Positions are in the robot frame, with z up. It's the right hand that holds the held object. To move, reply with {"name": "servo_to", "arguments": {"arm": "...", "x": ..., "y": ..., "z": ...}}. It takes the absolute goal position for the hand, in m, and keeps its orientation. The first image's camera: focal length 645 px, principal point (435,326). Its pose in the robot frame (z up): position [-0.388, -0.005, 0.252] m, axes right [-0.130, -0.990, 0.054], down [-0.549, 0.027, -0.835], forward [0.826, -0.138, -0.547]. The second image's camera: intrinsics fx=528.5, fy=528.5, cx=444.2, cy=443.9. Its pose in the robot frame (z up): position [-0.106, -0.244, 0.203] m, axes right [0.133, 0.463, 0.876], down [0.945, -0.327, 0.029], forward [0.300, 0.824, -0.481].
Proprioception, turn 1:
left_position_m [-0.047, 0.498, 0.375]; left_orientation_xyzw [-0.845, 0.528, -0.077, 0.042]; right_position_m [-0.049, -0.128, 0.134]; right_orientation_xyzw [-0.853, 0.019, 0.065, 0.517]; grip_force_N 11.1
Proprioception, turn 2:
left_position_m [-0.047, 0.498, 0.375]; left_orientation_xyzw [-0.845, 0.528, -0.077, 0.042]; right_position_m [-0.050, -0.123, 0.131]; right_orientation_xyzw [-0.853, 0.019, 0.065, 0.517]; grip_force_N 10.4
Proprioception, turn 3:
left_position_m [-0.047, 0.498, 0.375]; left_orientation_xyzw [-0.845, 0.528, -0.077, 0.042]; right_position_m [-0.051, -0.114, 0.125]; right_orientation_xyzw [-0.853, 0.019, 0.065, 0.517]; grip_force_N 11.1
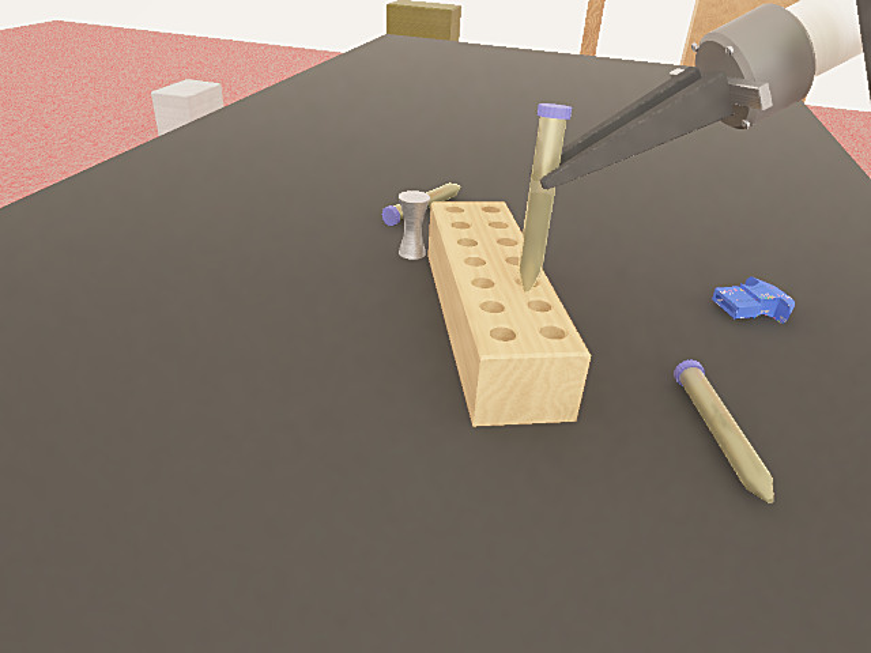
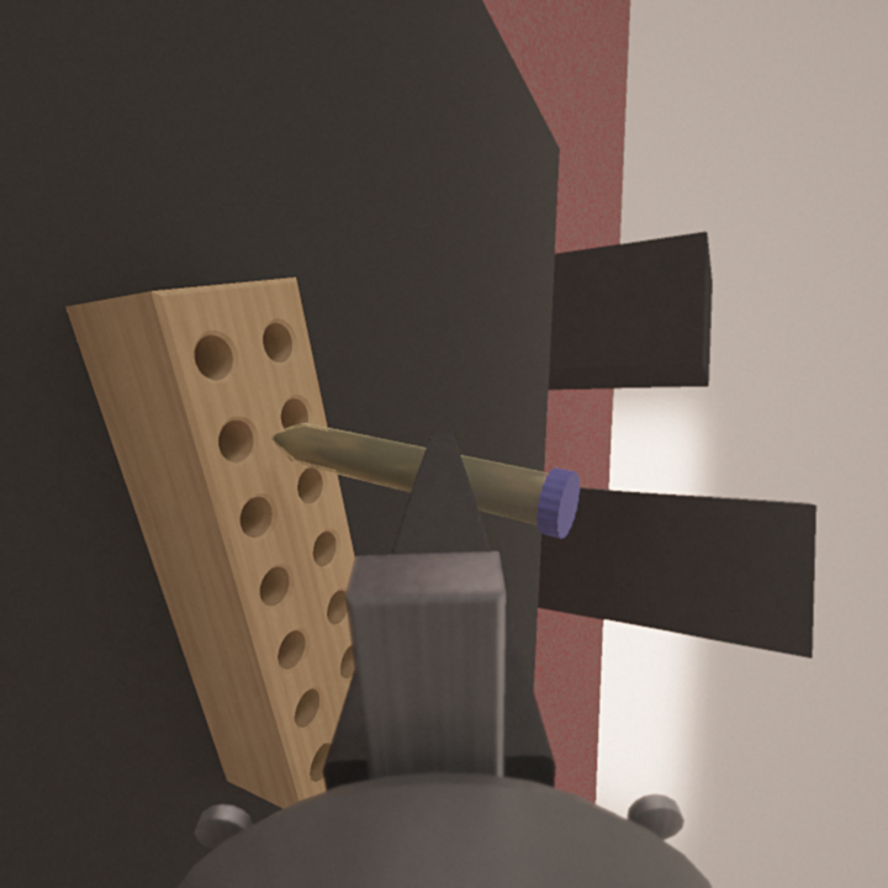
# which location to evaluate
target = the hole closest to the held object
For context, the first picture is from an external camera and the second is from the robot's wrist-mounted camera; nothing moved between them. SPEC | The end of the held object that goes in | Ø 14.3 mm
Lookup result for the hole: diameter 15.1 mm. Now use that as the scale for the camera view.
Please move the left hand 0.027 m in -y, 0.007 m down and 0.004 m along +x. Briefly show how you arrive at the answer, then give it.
Now at [-0.047, 0.498, 0.375]
Move by [0.004, -0.027, -0.007]
x: -0.047 + 0.004 = -0.043
y: 0.498 - 0.027 = 0.471
z: 0.375 - 0.007 = 0.368
=> {"name": "servo_to", "arguments": {"arm": "left", "x": -0.043, "y": 0.471, "z": 0.368}}

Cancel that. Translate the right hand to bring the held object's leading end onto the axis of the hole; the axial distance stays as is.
{"name": "servo_to", "arguments": {"arm": "right", "x": -0.052, "y": -0.123, "z": 0.125}}

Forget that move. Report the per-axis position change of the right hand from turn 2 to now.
[-0.001, 0.009, -0.006]
